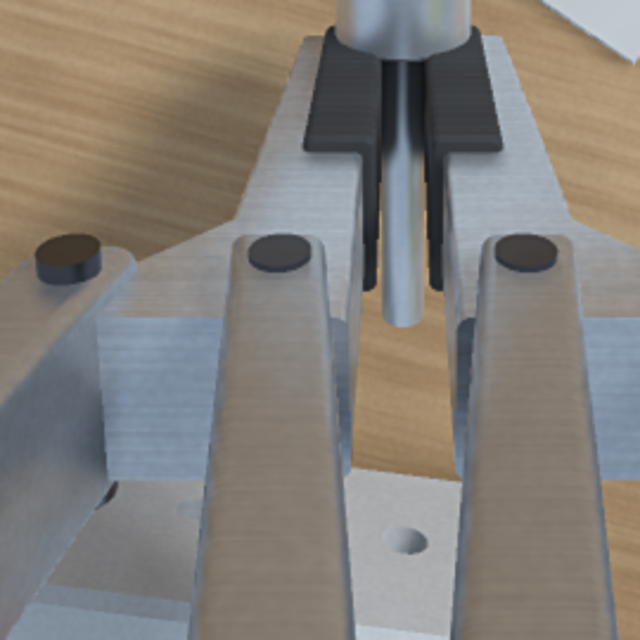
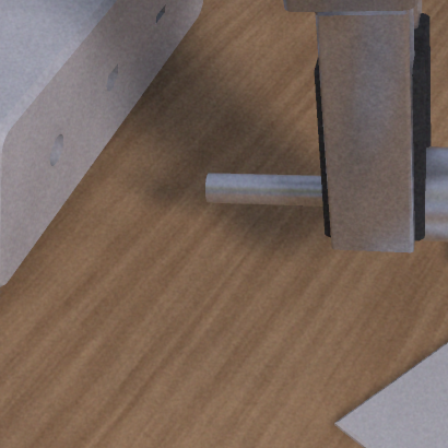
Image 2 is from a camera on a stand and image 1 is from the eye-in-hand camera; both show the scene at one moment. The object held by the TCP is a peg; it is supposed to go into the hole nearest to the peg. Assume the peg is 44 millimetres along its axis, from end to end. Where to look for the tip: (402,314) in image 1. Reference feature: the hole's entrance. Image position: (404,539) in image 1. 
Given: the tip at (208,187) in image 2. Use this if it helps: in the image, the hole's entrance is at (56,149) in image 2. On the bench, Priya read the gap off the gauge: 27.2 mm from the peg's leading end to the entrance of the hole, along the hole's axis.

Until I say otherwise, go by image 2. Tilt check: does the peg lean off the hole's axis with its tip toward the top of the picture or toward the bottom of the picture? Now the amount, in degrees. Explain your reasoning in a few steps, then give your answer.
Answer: Tip at (208,187)
30 mm back along its center line: (384,192)
If it were straight, that would be at (377,238)
The difference has a component of 46.1 px toward the top of the picture
At about 5.98 px/mm, that's 46.1 / 5.98 = 7.7 mm
Its tail end leans asin(7.7 / 30) = 15° that way, so its tip points toward the bottom of the picture
So: down, 15 degrees

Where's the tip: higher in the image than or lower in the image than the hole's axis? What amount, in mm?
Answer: higher, 1.3 mm

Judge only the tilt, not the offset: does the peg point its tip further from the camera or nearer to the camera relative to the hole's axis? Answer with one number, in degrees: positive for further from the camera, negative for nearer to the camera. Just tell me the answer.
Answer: 1

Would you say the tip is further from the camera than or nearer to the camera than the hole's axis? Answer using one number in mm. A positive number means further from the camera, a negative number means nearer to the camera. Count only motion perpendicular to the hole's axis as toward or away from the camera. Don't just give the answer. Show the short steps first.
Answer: Image 2: tip at (208,187), hole at (56,149)
Image 1: tip at (402,314), hole at (404,539)
Let g be the gap along the axis, d the offset away from image 2's camera, and s the offset downward in image 2
s ≈ -1.3 mm
In image 2 it looks 27.2 mm out along the axis: 0.95 g + 0.31 d = 27.2
In image 1 it looks -4.3 mm across the axis (right is positive): -0.83 d + 0.55 s = -4.3
Solving: g = 27.2 mm, d = 4.3 mm
So: 4.3

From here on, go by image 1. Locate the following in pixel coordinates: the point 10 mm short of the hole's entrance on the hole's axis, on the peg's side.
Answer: (416,460)

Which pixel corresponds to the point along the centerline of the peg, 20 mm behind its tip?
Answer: (402,167)

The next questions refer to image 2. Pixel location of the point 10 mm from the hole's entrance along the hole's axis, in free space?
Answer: (108,165)

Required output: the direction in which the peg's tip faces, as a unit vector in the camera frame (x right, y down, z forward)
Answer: [-0.95, -0.03, 0.30]

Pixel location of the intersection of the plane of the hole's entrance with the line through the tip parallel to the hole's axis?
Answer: (65,145)

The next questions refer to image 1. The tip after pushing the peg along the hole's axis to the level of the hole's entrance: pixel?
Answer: (371,527)

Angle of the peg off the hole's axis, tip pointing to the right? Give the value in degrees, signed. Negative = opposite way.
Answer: 7

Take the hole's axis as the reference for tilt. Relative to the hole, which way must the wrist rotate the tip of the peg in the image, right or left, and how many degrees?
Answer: Left, 7 degrees
